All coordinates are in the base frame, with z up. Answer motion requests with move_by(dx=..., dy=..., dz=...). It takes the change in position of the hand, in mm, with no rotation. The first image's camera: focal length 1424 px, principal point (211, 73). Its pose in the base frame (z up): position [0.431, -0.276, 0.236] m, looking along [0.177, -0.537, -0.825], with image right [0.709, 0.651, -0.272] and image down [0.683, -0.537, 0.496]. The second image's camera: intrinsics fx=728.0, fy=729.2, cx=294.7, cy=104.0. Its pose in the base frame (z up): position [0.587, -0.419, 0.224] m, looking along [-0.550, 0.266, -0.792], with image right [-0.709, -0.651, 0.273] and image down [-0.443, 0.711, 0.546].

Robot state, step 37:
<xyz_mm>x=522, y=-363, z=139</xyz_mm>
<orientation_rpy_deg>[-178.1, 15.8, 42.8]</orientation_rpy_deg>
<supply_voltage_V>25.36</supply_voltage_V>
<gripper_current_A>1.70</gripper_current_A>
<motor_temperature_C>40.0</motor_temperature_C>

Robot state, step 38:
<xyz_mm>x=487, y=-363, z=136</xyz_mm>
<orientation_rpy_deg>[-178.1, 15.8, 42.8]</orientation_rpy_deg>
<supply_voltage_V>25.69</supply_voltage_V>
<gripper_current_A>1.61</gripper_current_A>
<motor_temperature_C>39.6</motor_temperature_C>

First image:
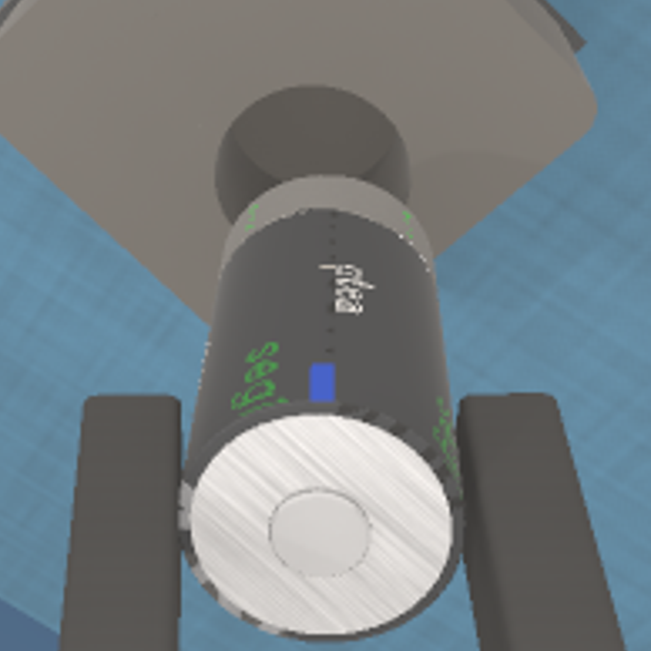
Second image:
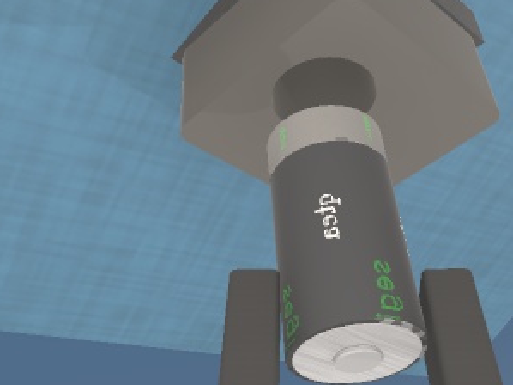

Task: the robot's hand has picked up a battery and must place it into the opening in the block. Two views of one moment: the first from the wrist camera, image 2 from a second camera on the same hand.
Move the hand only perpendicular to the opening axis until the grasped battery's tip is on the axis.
move_by(dx=-5, dy=1, dz=0)
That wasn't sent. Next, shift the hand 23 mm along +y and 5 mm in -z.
move_by(dx=0, dy=23, dz=-5)
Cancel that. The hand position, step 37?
x=522, y=-363, z=139
